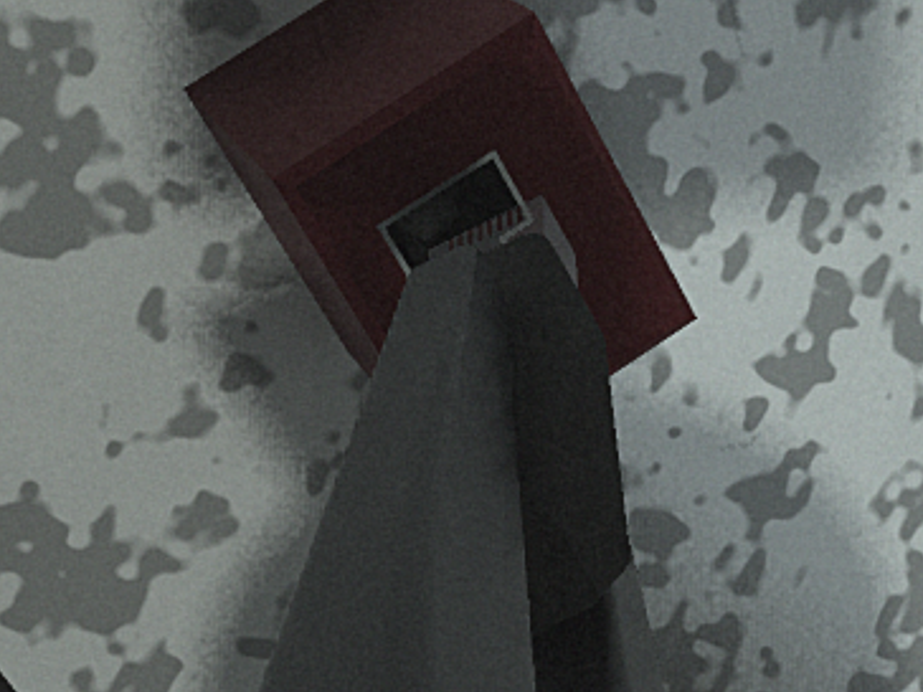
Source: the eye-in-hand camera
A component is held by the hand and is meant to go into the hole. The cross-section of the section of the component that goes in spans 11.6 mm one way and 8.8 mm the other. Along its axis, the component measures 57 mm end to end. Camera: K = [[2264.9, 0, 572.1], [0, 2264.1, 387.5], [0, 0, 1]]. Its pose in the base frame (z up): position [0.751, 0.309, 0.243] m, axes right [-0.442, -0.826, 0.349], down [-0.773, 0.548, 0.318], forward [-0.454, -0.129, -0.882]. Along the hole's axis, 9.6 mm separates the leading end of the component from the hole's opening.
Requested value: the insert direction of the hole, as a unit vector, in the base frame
[0.00, 0.00, -1.00]
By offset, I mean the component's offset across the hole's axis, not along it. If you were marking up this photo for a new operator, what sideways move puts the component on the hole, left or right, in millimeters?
Left, 1.3 mm
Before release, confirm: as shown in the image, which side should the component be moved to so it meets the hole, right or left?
Left
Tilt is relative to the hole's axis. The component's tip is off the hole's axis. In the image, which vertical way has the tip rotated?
Up
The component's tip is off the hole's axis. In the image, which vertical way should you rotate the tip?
Down
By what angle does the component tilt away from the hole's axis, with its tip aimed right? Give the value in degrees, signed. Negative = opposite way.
18
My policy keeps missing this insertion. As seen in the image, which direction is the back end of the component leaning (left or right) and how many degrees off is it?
Left, 18 degrees
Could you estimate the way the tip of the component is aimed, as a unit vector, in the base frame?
[-0.03, -0.33, -0.94]
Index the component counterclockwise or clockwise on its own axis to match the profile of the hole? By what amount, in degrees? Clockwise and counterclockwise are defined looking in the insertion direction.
0°
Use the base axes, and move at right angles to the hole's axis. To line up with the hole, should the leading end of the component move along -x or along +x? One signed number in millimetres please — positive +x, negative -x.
0.8
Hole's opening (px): (456, 223)
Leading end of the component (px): (502, 250)
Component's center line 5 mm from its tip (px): (502, 273)
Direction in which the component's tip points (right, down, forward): [-0.04, -0.46, 0.89]
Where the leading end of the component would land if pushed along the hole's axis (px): (469, 224)
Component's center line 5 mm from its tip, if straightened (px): (519, 265)
